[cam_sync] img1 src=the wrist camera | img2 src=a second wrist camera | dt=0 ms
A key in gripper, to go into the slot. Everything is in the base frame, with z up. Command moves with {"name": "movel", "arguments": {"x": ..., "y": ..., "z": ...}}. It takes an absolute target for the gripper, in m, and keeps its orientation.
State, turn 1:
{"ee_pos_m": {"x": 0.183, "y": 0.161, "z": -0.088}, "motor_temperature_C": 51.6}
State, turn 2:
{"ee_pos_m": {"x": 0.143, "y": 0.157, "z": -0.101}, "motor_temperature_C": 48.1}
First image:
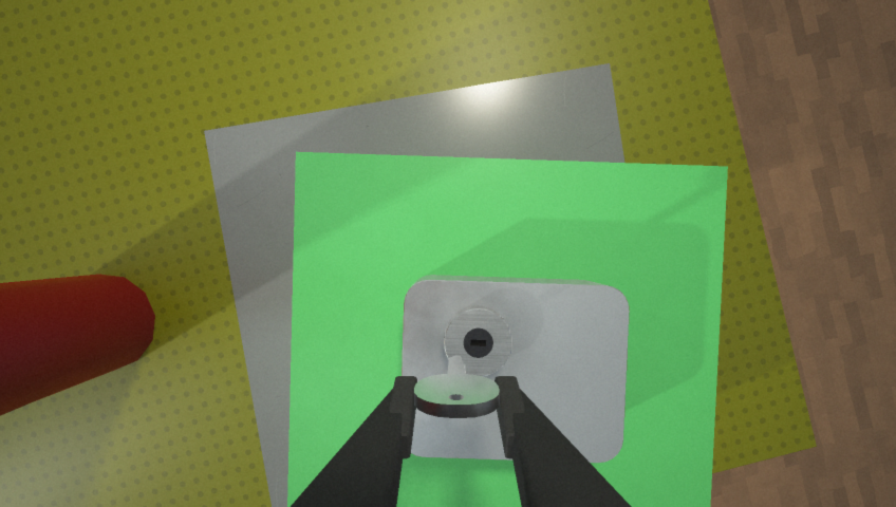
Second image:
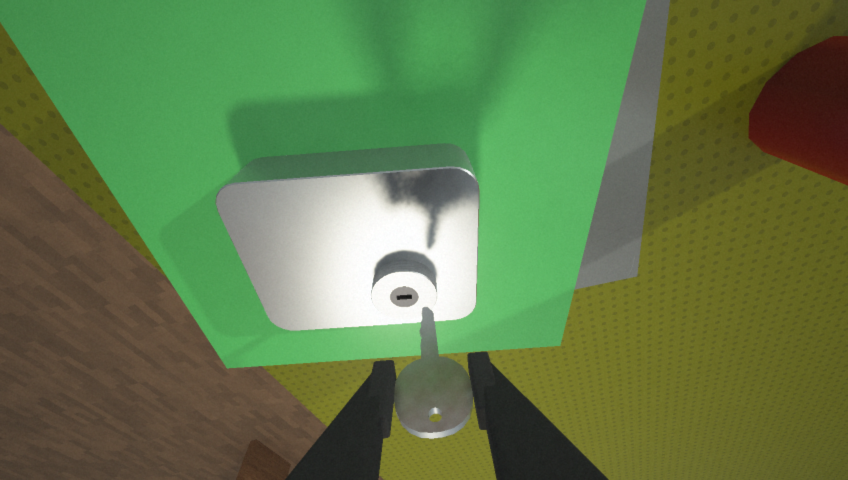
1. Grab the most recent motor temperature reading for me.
48.1 C
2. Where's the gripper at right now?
{"x": 0.143, "y": 0.157, "z": -0.101}
